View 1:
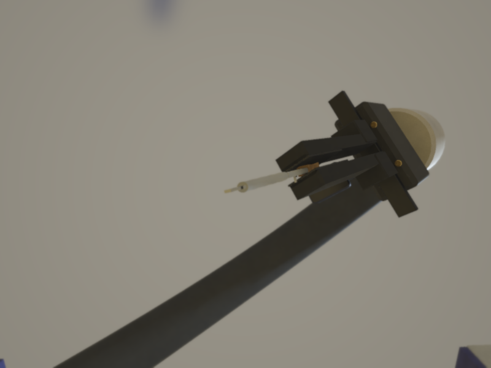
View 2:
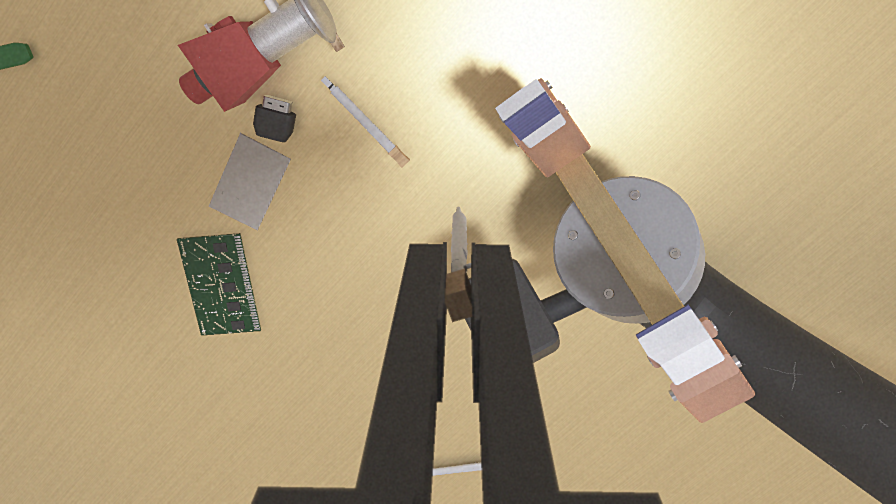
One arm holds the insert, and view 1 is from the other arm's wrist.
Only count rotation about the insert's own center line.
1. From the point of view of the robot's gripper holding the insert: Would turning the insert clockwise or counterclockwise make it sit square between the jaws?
Clockwise

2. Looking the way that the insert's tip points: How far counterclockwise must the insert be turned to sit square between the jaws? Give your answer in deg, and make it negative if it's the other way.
-18.6

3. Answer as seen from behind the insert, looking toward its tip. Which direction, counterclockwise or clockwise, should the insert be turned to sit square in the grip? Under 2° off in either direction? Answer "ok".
Clockwise

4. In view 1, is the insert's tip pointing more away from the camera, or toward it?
Toward

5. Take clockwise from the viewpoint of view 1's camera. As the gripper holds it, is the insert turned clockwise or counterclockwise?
Clockwise
